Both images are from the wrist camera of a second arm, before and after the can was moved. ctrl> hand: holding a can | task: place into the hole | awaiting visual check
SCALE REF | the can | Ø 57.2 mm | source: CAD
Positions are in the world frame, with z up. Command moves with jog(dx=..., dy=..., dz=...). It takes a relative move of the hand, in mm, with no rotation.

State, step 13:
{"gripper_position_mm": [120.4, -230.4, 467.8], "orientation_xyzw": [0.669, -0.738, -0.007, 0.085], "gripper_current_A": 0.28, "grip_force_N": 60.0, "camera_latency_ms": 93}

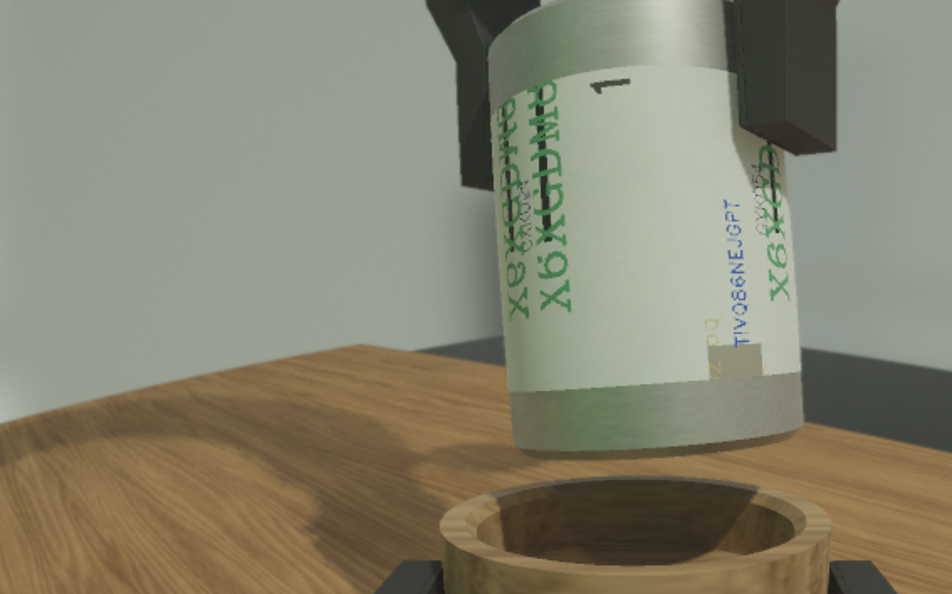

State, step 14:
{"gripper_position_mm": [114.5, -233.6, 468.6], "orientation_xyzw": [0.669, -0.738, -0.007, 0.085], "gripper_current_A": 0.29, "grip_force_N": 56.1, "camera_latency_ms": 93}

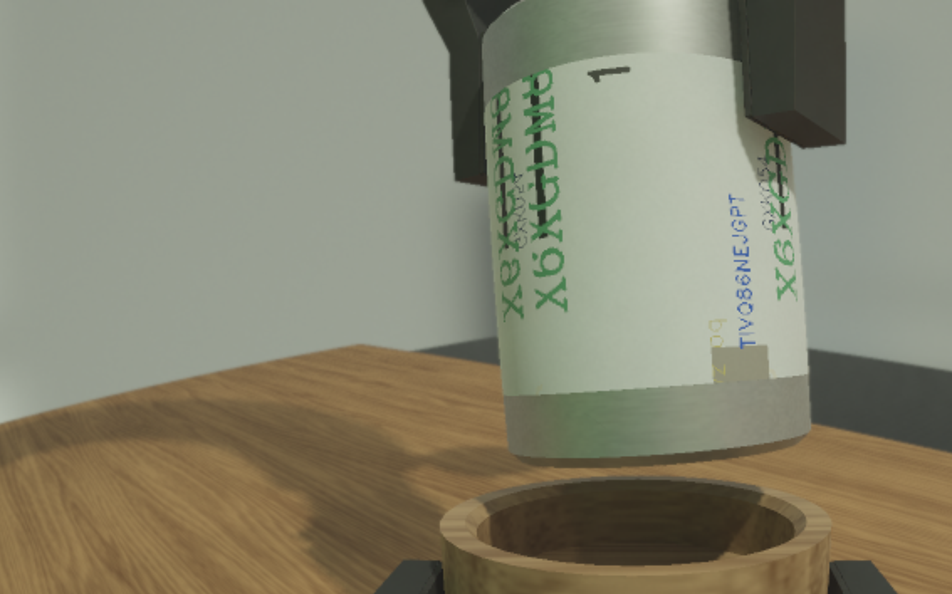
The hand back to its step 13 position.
jog(dx=5.9, dy=3.2, dz=-0.8)
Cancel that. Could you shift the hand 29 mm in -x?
jog(dx=-29.0, dy=0.0, dz=0.0)
